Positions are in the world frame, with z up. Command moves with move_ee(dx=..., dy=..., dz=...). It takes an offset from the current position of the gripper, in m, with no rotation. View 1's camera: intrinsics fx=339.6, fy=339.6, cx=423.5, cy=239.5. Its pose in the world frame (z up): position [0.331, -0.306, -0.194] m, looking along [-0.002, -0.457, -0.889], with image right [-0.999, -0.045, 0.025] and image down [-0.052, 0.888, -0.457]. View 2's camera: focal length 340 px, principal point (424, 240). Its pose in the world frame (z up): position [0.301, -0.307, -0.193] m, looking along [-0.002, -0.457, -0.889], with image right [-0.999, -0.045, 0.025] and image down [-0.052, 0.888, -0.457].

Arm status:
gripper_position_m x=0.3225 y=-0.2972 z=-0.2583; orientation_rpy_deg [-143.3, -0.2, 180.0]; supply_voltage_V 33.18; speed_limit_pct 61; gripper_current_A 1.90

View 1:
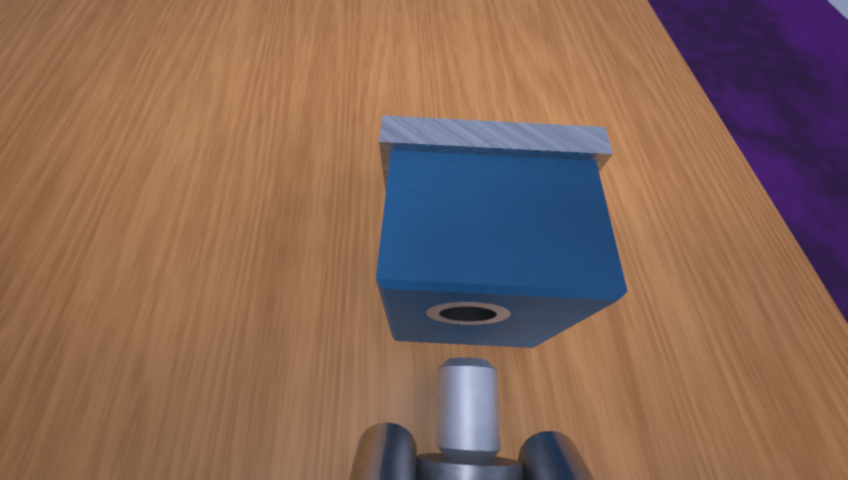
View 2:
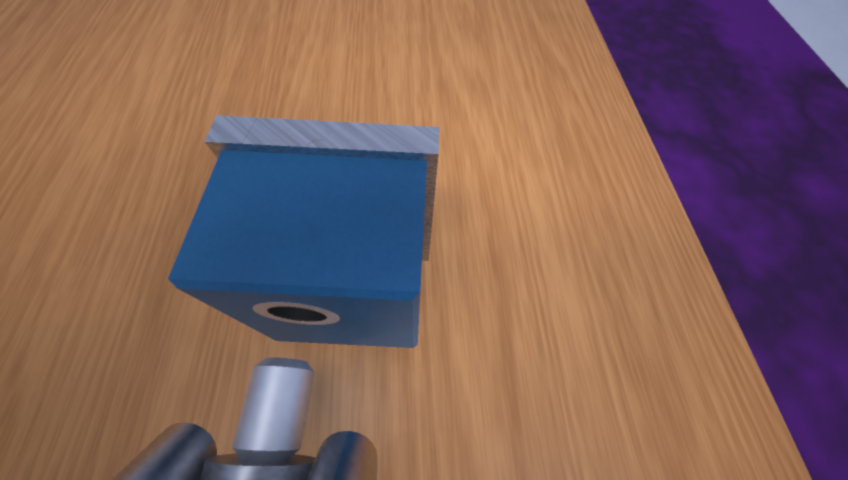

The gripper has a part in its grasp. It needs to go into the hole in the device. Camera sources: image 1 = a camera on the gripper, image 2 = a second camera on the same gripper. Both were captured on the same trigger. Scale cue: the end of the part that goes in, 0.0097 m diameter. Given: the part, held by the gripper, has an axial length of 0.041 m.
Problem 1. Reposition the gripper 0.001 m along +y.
move_ee(dx=0.0000, dy=0.0010, dz=0.0000)
